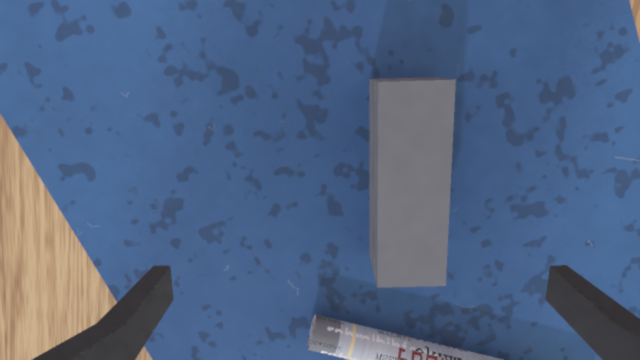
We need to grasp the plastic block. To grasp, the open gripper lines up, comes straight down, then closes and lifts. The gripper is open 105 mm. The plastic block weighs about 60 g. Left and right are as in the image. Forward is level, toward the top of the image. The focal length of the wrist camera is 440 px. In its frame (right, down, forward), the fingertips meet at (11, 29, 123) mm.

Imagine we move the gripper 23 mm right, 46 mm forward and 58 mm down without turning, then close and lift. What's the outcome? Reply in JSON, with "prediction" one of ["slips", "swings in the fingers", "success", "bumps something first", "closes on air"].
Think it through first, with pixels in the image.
Open fingertips: (271, 101) and (547, 100)
Their height above the table: 19 mm
Way in: clear.
The fingers overlap it by 12 mm from their tips.
Width at the pads: 26 mm
Once gripped, the pads press on it head-on.
Weight: about 60 g
Center of mass: (406, 179), 32 mm horizontally from the middle of where it's gripped
The pads can hold that.
Answer: {"prediction": "success"}
